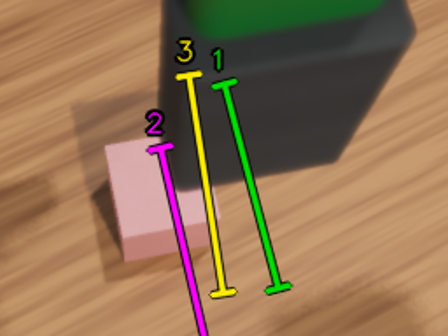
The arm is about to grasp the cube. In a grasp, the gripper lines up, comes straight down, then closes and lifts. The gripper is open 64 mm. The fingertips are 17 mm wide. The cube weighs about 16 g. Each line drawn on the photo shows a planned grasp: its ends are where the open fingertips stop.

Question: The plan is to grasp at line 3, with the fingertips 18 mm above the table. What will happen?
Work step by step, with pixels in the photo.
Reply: Open fingertips: [189, 75] and [223, 293]
Way in: clear.
The fingers overlap it by 8 mm from their tips.
Width at the pads: 26 mm
Once gripped, the pads press on it head-on.
Weight: about 16 g
Center of mass: [160, 197], 10 mm horizontally from the middle of where it's gripped
The pads can hold that.
Answer: It's held firmly, and lifts cleanly.
